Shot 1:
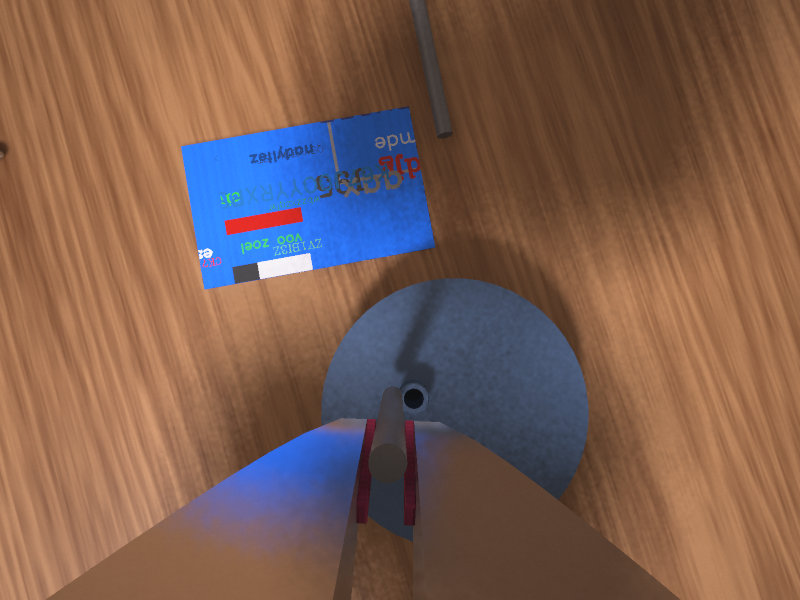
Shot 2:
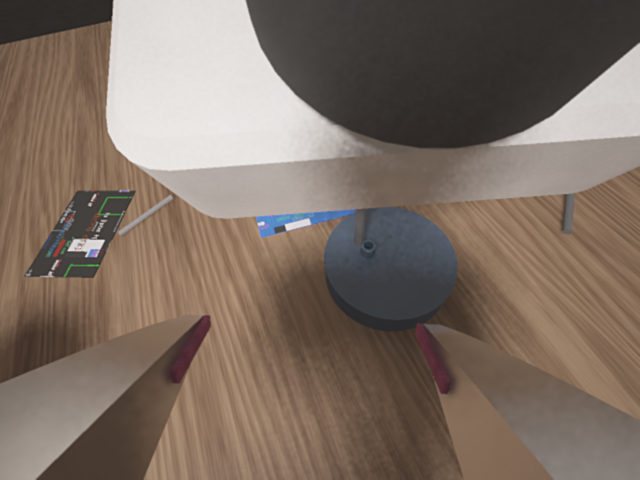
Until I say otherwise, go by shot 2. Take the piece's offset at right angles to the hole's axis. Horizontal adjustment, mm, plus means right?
7 mm

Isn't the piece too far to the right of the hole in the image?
No

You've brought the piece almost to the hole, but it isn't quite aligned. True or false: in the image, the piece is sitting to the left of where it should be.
True
